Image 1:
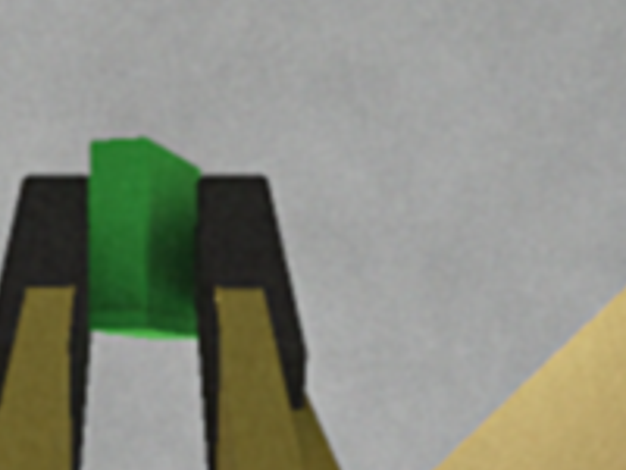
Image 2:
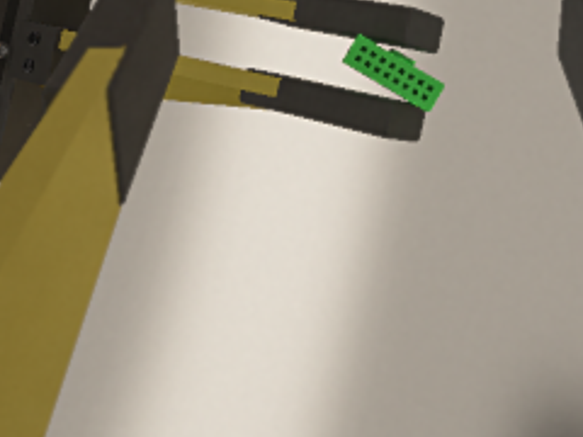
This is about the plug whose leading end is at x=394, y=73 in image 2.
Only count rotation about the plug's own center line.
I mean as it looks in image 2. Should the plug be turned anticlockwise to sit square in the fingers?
yes
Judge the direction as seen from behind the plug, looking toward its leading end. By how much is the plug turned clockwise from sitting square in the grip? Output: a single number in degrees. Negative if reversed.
-18
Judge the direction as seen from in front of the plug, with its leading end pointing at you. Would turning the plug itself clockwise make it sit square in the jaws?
no
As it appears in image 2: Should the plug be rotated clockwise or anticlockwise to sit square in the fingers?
anticlockwise
